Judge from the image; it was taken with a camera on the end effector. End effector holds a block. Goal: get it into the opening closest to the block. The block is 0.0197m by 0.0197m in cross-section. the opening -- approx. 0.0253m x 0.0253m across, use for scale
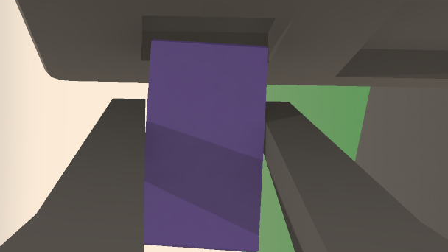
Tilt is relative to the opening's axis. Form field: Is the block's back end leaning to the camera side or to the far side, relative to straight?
The back end leans 8° to the far side.

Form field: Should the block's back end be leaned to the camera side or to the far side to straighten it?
The back end should be leaned 8° to the camera side.

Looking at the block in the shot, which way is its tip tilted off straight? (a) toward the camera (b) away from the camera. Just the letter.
a

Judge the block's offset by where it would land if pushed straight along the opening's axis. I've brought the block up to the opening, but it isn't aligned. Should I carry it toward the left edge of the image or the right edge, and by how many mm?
The right edge, 1 mm

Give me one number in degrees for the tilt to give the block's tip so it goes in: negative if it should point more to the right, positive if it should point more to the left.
+3°
